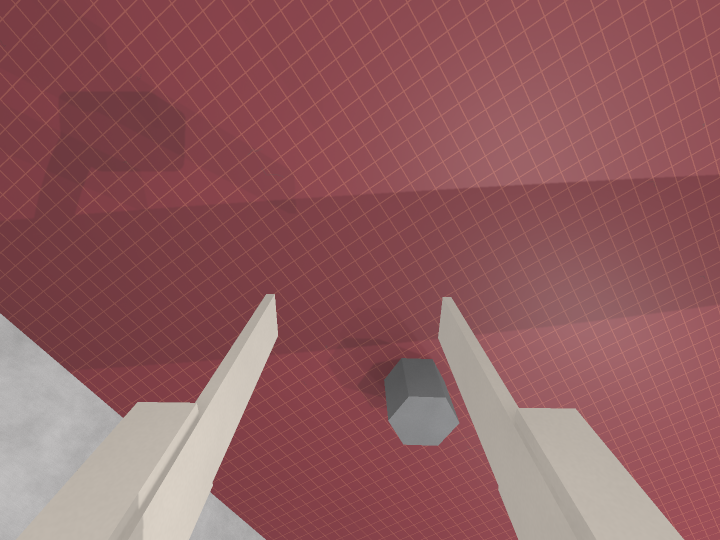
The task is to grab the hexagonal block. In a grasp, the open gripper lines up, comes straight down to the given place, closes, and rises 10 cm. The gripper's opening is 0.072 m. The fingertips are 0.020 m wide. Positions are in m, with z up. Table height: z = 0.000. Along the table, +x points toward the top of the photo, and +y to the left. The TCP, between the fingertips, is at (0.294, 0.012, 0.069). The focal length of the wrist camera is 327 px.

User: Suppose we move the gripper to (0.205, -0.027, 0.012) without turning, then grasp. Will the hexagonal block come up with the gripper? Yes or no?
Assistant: Yes

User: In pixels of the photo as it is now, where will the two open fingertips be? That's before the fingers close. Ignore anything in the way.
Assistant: (363, 389) and (466, 390)
